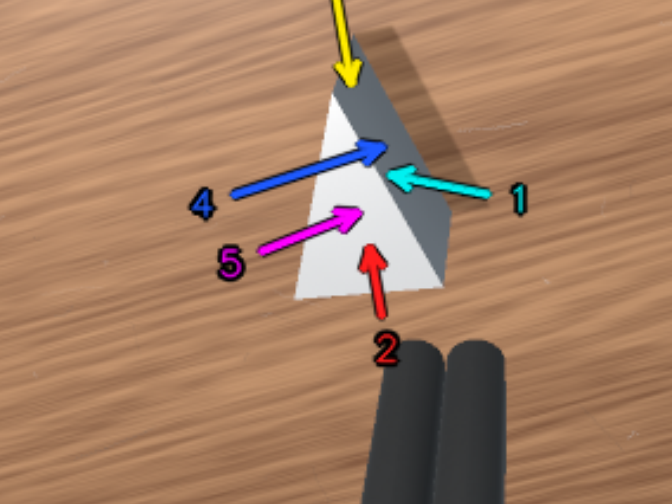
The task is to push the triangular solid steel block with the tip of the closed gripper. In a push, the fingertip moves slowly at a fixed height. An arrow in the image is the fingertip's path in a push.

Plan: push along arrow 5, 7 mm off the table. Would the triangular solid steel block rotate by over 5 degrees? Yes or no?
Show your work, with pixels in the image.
The push goes from (262, 251) to (357, 213).
In the image, it goes mostly right.
The center of mass is at (366, 192). Projected to the push's height, it's at (371, 171).
The push's line passes below the center of mass.
Pushing right, below the center of mass, turns it counterclockwise.
Answer: Yes
